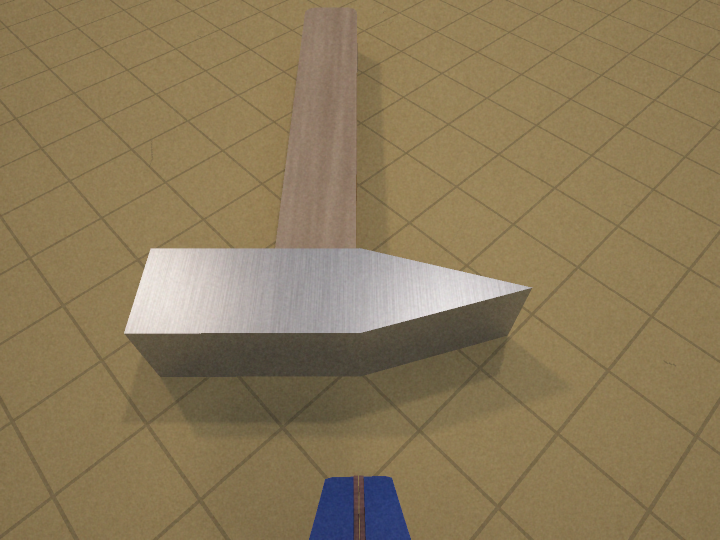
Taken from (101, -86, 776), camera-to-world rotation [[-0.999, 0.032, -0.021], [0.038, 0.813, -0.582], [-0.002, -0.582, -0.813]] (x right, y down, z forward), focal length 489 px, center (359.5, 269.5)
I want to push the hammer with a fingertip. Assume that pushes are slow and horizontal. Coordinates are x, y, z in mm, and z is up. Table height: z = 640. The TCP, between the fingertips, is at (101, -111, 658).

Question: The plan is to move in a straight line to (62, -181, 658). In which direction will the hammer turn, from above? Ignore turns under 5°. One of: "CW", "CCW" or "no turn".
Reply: CCW

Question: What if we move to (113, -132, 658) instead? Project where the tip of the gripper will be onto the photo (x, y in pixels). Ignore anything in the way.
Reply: (307, 395)

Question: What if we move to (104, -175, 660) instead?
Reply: (340, 255)

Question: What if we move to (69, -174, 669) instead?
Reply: (462, 232)

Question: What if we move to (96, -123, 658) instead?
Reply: (375, 426)

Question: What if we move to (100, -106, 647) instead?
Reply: (360, 516)
